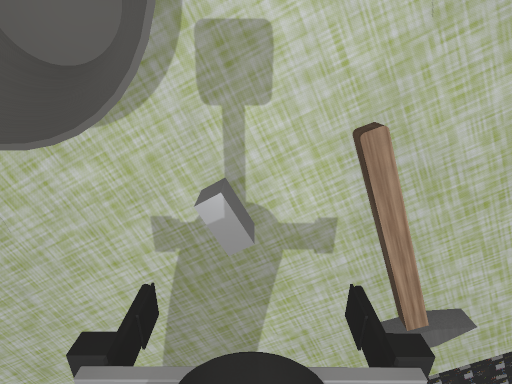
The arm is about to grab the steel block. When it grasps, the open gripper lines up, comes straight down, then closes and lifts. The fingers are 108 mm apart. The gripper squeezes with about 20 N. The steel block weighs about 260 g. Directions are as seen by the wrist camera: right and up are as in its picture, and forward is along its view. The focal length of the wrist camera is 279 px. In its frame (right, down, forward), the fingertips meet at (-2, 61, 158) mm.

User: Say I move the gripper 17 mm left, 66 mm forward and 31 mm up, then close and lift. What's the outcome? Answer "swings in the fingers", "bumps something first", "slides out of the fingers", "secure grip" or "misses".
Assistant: secure grip

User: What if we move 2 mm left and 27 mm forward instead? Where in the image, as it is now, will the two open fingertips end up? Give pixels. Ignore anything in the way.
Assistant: (168, 282) and (331, 284)

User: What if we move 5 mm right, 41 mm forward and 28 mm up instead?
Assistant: (185, 237) and (336, 239)
